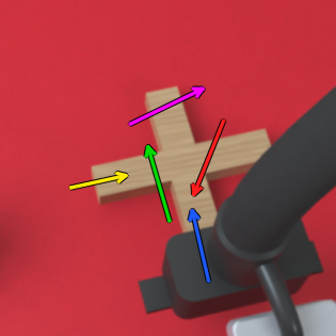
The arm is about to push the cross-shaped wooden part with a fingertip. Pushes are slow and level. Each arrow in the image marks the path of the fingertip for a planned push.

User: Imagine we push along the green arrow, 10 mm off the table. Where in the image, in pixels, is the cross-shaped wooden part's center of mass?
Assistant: (182, 166)

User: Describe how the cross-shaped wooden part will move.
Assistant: It slides, and turns clockwise by about 25° (seen from above).
